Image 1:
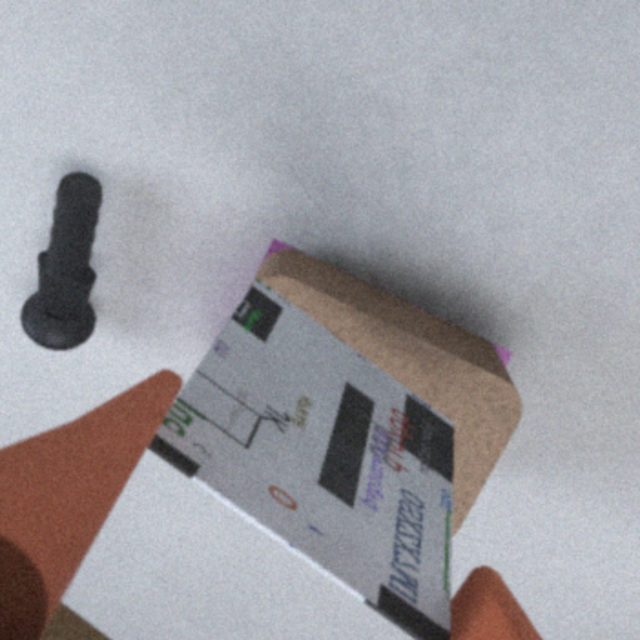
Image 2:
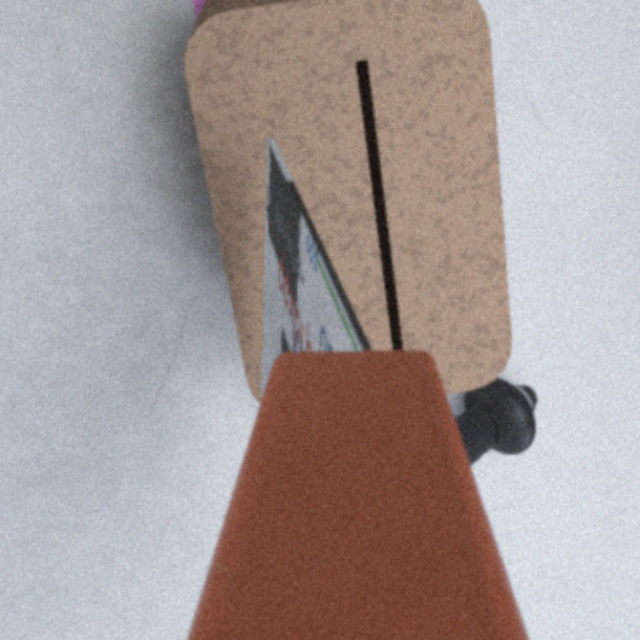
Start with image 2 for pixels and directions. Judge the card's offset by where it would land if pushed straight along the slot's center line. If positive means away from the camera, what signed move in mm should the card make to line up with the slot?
-5.7 mm

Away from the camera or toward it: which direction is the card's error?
Away from the camera.

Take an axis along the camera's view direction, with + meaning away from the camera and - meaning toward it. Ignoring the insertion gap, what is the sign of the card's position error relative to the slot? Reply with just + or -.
+

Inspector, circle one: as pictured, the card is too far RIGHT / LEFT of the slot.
Left

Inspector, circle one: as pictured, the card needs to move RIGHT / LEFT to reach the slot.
Right

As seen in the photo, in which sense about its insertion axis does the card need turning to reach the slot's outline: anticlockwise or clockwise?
anticlockwise

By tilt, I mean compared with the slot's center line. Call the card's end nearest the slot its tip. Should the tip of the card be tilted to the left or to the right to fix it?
The tip should be tilted to the right.

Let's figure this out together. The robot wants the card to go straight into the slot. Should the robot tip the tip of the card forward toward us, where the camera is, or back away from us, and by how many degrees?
Back away from us, 2 degrees.

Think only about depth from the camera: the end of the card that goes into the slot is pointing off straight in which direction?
Toward the camera

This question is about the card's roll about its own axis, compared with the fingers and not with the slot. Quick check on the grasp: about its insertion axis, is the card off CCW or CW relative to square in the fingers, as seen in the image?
CW

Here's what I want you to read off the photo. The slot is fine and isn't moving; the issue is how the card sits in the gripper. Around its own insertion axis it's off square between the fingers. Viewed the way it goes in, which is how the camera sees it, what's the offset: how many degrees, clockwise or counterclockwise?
4 degrees clockwise

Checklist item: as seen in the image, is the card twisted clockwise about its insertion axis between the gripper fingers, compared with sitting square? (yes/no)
Yes
